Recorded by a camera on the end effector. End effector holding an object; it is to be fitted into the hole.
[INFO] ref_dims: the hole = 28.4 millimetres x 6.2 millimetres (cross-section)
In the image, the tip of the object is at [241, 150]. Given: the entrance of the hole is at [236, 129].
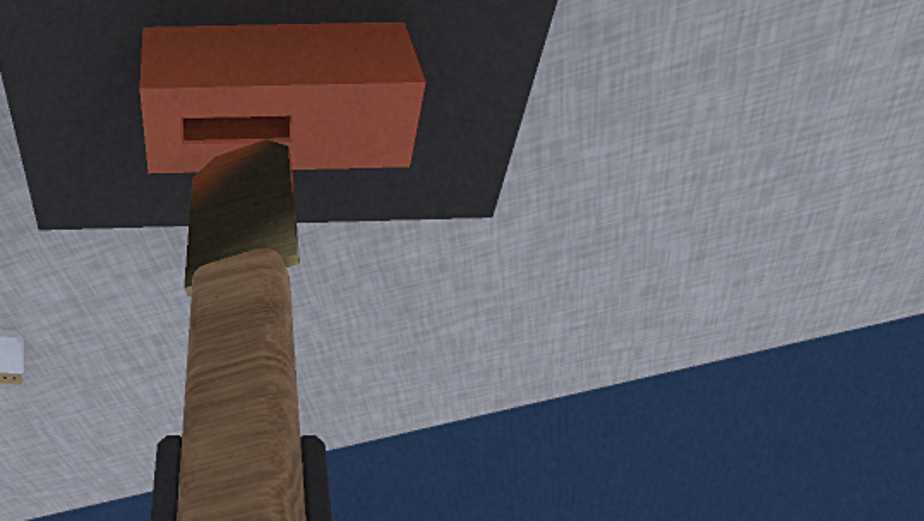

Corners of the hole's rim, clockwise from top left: [182, 120], [290, 117], [289, 139], [183, 142]
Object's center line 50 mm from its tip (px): [241, 270]
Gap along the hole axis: 17 mm
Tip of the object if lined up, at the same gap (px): [239, 167]
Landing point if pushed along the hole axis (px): [238, 113]
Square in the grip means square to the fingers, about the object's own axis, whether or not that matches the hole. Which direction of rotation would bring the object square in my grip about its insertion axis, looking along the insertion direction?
Clockwise
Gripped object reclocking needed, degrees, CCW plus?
-19.6°
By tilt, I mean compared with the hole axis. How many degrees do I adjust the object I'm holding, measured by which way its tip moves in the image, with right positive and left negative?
-2.4°
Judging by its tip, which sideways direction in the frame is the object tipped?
Right
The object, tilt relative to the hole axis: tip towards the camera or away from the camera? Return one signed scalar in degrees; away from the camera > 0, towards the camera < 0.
4.3
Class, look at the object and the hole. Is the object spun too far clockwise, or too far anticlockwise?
anticlockwise
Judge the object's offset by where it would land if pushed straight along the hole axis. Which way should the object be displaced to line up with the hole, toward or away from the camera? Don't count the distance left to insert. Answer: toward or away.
away
